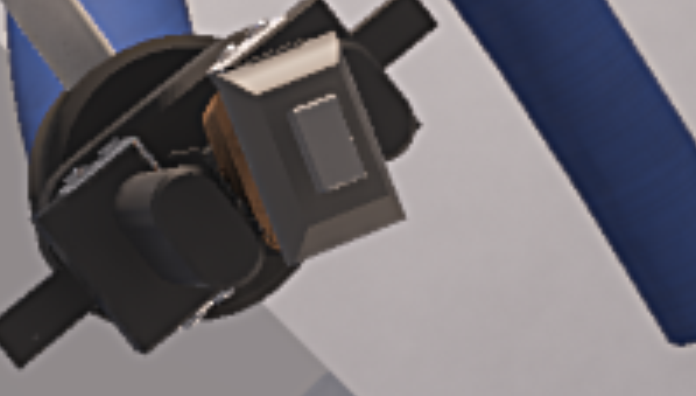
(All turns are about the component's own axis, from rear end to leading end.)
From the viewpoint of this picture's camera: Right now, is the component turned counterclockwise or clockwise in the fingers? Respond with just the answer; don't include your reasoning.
clockwise
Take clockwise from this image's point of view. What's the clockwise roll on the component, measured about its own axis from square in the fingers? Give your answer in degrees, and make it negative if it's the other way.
18
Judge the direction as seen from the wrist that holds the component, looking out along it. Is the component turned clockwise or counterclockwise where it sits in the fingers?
counterclockwise
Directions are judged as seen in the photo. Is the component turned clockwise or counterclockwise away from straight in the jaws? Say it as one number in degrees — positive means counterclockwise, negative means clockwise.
-18
